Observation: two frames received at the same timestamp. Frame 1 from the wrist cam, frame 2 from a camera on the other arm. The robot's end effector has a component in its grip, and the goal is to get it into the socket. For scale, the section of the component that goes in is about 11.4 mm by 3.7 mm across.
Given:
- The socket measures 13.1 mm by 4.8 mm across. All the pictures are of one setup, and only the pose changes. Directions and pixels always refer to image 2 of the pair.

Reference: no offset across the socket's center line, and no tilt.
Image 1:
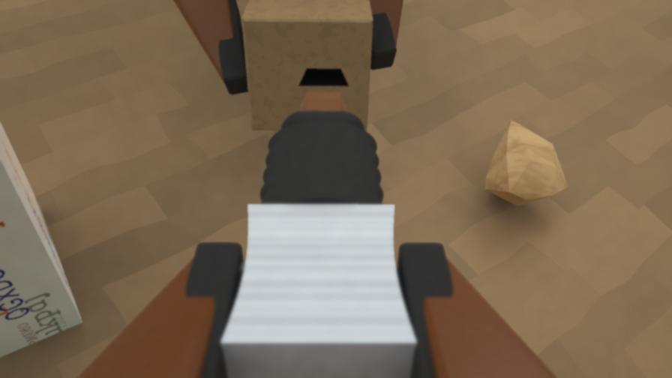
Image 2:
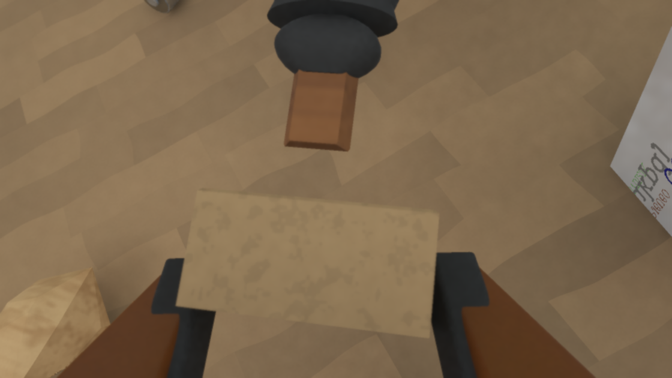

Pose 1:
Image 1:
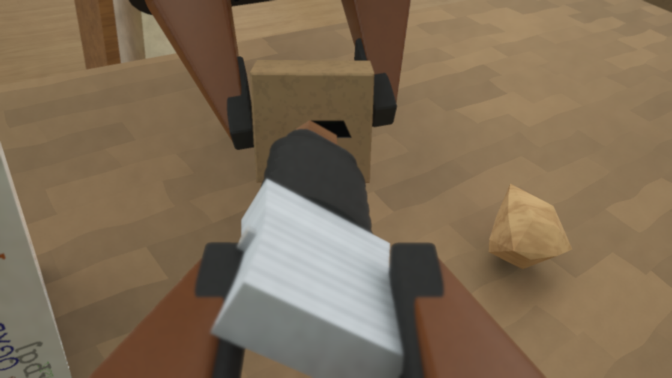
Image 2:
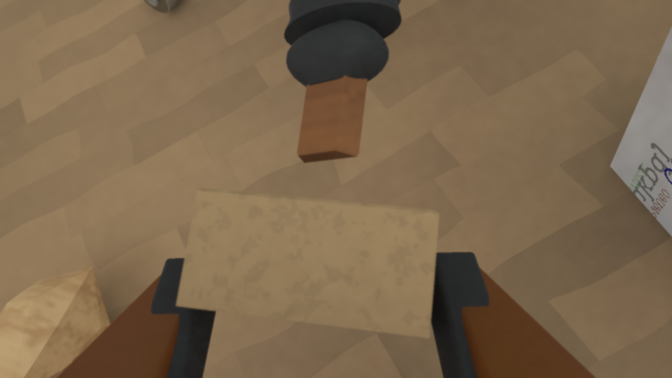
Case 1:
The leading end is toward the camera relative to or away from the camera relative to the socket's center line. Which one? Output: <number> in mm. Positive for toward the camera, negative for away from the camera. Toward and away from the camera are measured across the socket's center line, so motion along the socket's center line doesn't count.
2.6
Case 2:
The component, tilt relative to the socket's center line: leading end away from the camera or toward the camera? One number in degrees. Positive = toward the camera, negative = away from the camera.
2
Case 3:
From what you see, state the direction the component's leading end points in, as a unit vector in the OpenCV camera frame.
[-0.12, 0.96, -0.25]
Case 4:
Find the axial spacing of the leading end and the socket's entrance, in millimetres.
9.6 mm
